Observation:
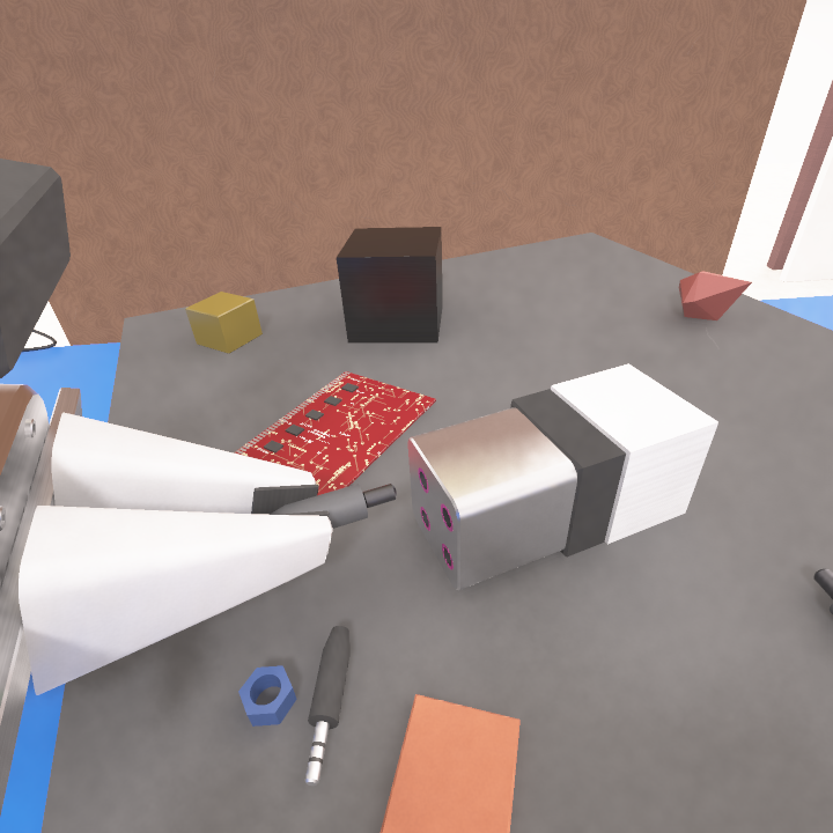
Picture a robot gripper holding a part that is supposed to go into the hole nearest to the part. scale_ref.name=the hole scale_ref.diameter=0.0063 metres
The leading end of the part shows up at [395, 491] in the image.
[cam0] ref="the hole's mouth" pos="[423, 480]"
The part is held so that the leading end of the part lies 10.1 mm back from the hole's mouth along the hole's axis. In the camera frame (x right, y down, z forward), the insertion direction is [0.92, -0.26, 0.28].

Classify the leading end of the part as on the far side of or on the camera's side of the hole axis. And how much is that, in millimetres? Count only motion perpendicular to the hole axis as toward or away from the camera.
0.5 mm to the far side
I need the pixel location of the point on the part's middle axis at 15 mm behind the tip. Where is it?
[350, 504]
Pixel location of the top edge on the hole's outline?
[420, 471]
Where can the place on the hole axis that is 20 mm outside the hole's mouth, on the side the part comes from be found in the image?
[366, 498]
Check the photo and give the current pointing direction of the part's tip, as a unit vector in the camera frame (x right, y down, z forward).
[0.93, -0.25, 0.26]
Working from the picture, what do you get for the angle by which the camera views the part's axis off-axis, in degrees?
79
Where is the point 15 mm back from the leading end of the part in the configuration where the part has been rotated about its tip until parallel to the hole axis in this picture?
[351, 505]
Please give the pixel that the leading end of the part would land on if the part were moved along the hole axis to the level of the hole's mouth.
[423, 481]
